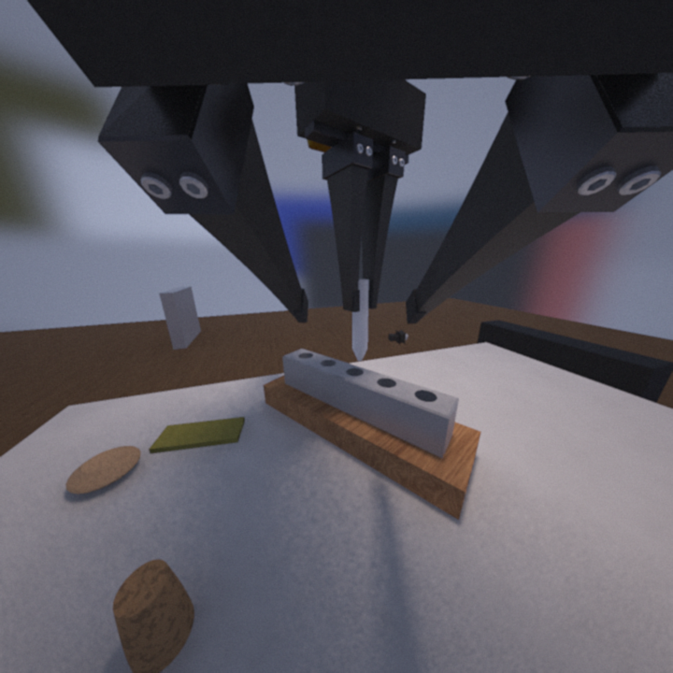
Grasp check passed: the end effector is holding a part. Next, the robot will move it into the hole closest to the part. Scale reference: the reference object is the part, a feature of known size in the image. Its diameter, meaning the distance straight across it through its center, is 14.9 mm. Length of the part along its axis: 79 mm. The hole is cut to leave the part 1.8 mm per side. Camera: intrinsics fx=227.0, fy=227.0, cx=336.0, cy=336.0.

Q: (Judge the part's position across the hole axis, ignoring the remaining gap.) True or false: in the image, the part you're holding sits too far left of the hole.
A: False
